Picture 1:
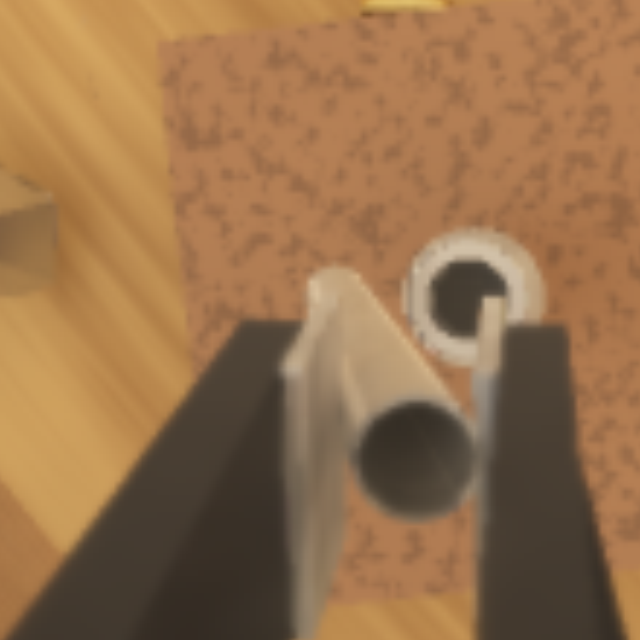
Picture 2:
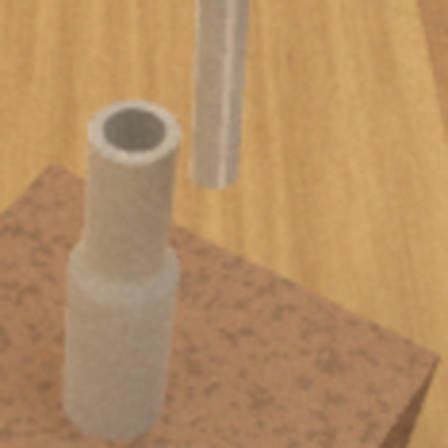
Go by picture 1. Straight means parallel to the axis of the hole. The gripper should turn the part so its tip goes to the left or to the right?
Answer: So the tip goes to the right.
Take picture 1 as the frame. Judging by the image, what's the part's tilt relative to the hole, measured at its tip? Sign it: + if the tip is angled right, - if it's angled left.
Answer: -8°
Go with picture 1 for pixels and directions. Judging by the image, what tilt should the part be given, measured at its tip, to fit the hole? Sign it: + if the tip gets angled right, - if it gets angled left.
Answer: 8°
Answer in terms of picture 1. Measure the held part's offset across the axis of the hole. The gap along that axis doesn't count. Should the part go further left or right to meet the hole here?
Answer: right
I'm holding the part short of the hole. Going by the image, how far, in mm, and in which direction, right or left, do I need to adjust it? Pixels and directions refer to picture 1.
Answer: 19 mm, right
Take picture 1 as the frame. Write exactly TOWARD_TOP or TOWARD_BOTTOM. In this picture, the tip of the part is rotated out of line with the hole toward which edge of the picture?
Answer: TOWARD_TOP
